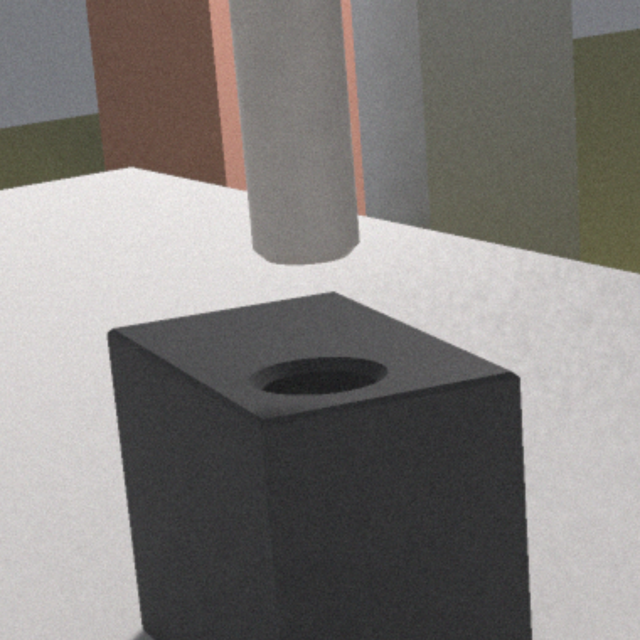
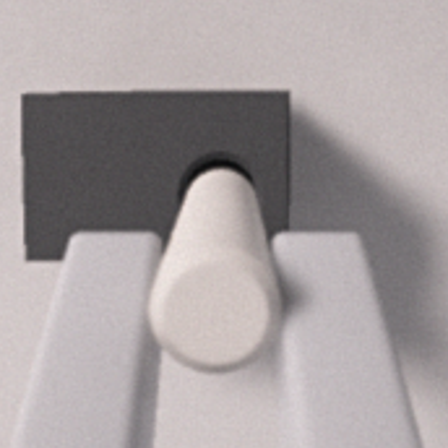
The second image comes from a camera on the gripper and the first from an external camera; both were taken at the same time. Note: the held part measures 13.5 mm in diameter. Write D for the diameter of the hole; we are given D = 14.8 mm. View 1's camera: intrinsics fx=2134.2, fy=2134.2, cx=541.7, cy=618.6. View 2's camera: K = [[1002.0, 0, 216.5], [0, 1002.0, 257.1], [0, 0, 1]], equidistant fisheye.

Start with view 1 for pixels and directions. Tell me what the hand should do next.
It's lined up and straight, so guide it straight in.
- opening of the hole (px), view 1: (318, 375)
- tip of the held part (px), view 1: (307, 255)
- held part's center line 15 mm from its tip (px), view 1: (296, 135)
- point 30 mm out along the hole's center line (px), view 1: (299, 139)
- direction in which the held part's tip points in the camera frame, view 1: [0.05, 0.93, 0.37]
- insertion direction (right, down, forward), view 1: [0.04, 0.92, 0.38]
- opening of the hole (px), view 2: (220, 194)
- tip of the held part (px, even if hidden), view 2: (221, 204)
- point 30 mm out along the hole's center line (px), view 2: (221, 212)
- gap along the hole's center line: 15.6 mm
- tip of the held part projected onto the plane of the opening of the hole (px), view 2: (221, 195)
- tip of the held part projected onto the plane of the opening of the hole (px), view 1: (317, 375)
